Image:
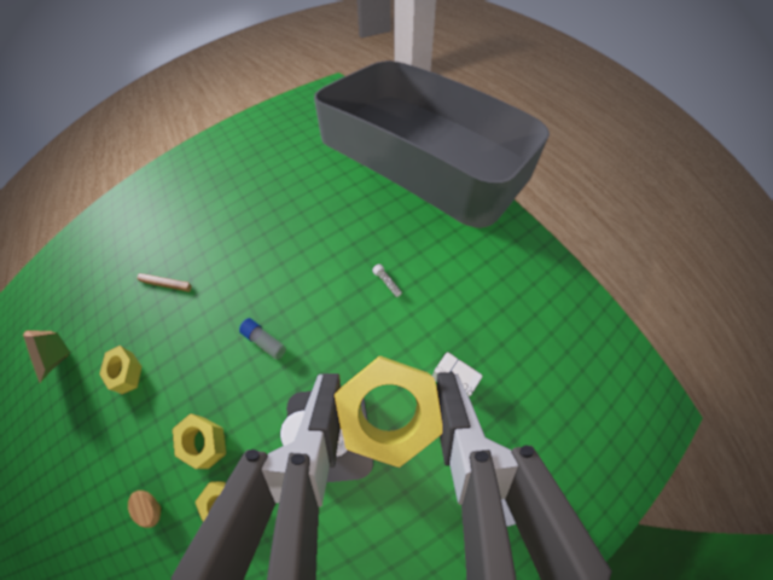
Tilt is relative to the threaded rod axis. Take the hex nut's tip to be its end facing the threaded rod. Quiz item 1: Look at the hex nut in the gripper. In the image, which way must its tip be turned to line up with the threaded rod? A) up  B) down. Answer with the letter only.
B
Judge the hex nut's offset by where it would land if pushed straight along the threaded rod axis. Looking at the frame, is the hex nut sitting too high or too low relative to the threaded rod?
Too high
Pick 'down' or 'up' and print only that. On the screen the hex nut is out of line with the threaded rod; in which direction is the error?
up
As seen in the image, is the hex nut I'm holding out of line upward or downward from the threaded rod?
upward
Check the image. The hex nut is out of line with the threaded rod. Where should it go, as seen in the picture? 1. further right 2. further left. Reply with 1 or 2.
2
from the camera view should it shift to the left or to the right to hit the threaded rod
to the left
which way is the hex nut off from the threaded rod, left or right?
right
